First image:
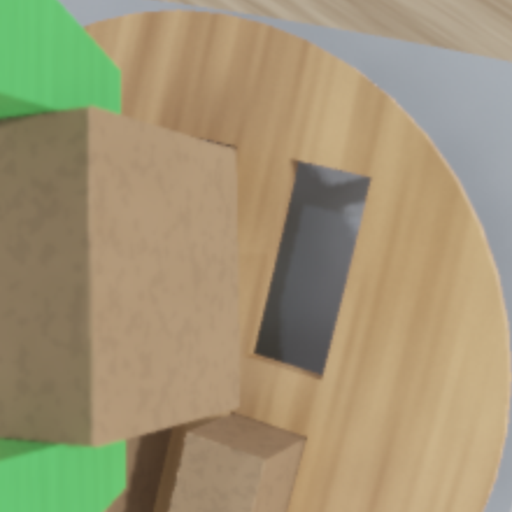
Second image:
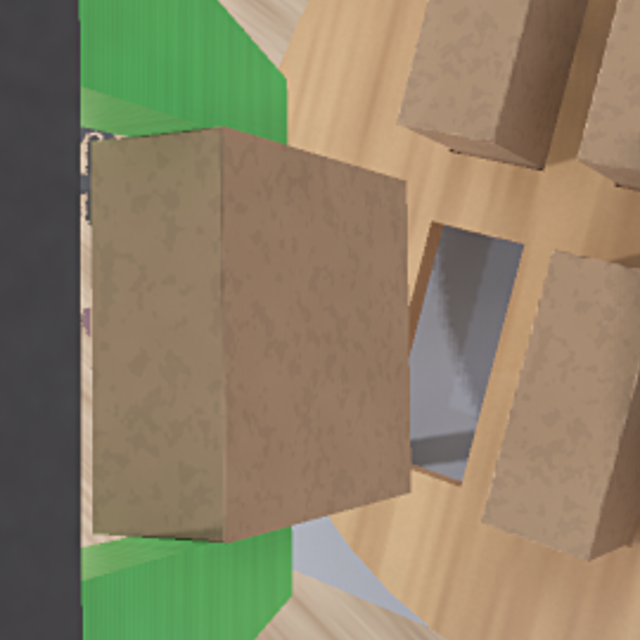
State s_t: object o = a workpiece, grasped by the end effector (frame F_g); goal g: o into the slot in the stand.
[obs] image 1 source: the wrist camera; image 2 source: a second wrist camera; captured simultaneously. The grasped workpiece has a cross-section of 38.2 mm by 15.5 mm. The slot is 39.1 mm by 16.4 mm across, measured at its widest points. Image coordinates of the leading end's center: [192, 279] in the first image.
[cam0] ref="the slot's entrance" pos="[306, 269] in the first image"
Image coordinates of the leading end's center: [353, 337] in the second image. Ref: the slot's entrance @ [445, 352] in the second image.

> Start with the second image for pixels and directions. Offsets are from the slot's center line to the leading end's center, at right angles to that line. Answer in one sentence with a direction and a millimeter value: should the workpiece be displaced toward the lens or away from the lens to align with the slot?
It should be displaced 5 mm away from the lens.
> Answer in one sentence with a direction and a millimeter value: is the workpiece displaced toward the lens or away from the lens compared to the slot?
It is displaced 5 mm toward the lens.
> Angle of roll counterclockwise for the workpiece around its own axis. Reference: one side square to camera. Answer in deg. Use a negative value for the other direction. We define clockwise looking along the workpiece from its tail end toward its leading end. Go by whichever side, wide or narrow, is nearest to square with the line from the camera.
2
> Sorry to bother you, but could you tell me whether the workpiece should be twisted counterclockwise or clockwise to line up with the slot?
Clockwise
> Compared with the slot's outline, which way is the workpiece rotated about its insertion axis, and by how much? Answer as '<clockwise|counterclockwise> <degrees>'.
counterclockwise 16
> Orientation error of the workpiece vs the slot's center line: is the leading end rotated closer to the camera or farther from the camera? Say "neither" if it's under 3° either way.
neither
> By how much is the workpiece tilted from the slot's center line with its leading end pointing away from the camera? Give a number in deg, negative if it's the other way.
1
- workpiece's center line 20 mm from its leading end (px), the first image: [125, 278]
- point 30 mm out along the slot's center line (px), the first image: [245, 273]
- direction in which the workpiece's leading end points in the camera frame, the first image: [0.44, 0.03, 0.90]
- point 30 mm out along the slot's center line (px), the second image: [356, 345]
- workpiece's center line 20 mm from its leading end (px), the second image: [270, 336]
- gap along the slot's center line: 40 mm
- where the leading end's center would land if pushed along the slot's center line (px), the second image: [473, 348]
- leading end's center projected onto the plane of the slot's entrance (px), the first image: [282, 272]
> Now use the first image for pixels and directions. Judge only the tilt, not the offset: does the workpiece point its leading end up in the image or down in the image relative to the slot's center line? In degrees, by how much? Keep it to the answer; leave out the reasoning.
2° down
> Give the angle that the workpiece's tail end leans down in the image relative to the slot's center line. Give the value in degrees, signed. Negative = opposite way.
-2
